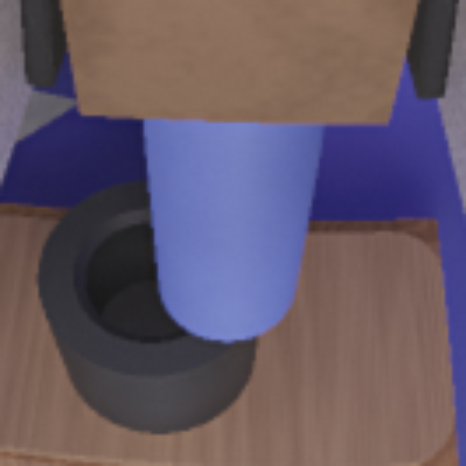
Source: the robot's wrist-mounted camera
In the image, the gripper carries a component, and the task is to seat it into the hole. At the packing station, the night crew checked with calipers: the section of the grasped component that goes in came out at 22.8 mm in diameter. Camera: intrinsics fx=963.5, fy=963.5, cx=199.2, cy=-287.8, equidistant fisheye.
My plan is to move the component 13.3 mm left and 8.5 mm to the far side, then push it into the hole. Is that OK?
Yes. It's already straight, so go ahead.

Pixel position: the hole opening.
(150, 273)

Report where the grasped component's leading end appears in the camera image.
(227, 283)

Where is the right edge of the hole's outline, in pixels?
(217, 271)

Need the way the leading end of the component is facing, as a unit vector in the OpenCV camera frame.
[0.01, 0.84, 0.54]

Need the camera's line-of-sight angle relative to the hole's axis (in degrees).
24

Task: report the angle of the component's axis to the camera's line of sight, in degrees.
24

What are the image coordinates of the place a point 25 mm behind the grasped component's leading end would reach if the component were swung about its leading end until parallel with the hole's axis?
(230, 217)

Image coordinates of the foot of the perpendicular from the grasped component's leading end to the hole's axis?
(147, 243)

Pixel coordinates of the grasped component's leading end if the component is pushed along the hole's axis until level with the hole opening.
(226, 311)
